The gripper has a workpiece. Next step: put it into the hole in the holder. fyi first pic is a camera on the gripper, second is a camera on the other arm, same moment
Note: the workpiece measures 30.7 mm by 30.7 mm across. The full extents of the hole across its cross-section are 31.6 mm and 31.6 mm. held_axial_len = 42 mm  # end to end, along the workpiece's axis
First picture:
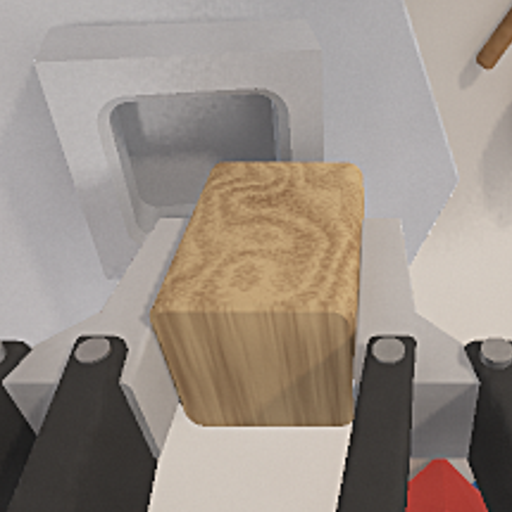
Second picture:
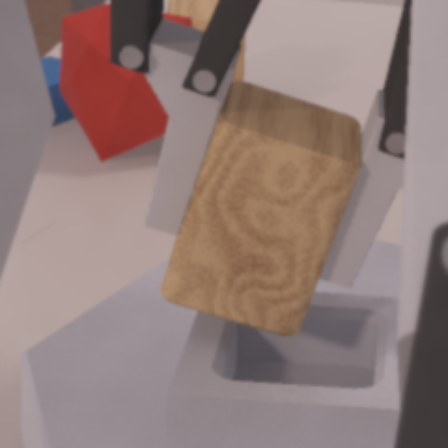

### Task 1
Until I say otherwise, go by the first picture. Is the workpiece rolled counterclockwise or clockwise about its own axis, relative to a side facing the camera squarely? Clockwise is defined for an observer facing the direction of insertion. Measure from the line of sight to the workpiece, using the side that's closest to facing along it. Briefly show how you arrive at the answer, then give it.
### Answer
Across its leading end, its midline runs from (226, 222) to (360, 222)
Square to the camera, that would run from (225, 207) to (359, 235)
So it's rolled about 15° counterclockwise
Answer: Counterclockwise

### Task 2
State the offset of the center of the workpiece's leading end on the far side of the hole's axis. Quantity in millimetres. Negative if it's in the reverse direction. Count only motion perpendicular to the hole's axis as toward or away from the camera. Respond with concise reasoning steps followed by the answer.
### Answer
The first picture: leading end at (293, 222), hole at (205, 174)
The second picture: leading end at (234, 288), hole at (303, 342)
Let g be the gap along the axis, d the offset away from the first picture's camera, and s the offset to the right in the first picture
s ≈ 16.0 mm
In the first picture it looks 10.9 mm out along the axis: 0.51 g + 0.85 d - 0.1 s = 10.9
In the second picture it looks 11.1 mm out along the axis: 0.88 g + 0.48 d = 11.1
Solving: g = 6.8 mm, d = 10.6 mm
Answer: +10.6

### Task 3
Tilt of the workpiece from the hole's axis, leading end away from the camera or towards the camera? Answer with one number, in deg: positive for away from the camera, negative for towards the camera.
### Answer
0

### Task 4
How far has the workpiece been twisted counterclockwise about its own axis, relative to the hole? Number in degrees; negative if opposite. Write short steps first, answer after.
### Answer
Across its leading end, its midline runs from (226, 222) to (360, 222)
Matched to the hole, that would run from (225, 219) to (360, 225)
So it's rolled about 3° counterclockwise
Answer: +3

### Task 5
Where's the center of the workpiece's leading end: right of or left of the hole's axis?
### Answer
Right

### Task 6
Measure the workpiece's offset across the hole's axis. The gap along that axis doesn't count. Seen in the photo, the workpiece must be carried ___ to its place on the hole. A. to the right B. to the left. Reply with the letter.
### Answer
B

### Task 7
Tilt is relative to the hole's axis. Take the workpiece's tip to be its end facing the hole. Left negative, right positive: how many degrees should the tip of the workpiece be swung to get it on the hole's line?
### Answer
-16°
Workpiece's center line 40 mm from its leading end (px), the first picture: (263, 366)
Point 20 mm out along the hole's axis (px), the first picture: (210, 230)
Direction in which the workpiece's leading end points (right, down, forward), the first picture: [0.00, -0.65, 0.76]
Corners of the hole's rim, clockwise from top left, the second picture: (240, 304), (380, 313), (373, 385), (218, 374)
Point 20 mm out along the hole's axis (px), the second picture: (308, 257)
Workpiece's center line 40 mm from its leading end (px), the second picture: (291, 126)
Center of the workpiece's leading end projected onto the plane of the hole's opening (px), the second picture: (233, 316)
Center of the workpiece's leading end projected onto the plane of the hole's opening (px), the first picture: (288, 204)

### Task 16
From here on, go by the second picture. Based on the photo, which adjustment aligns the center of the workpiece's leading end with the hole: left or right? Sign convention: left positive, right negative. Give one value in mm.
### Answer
-15.5
